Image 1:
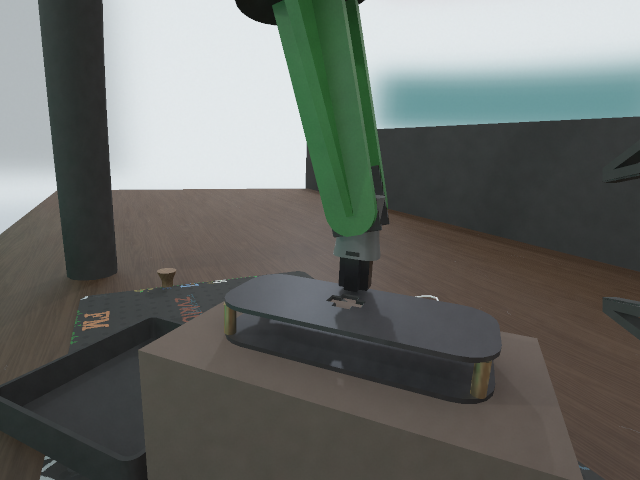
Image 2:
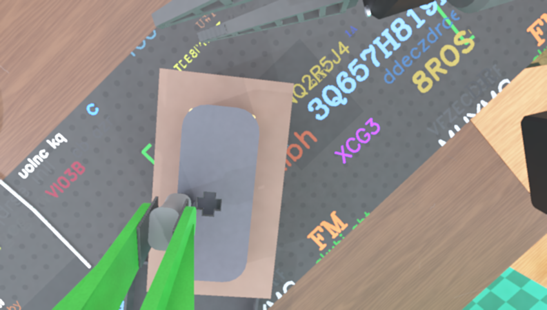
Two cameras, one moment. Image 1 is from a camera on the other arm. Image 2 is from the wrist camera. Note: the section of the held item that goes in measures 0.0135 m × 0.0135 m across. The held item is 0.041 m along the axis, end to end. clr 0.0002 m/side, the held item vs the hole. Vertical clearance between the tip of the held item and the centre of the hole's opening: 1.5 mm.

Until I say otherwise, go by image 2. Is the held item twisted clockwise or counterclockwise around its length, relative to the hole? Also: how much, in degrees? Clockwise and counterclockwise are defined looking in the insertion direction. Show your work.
Across its tip, its midline runs from [172, 203] to [194, 205]
Matched to the hole, that would run from [172, 203] to [194, 205]
So it's rolled about 0°
Final answer: 0 degrees
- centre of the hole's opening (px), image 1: [346, 301]
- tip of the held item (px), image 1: [354, 286]
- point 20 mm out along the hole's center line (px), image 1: [349, 254]
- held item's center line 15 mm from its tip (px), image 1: [356, 254]
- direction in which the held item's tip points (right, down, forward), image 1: [-0.04, 0.97, 0.23]
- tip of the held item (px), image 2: [183, 204]
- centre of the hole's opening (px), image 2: [208, 204]
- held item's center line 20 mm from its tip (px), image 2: [175, 214]
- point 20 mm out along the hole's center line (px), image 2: [203, 214]
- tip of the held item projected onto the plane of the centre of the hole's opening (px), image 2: [184, 203]
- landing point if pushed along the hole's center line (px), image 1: [354, 289]
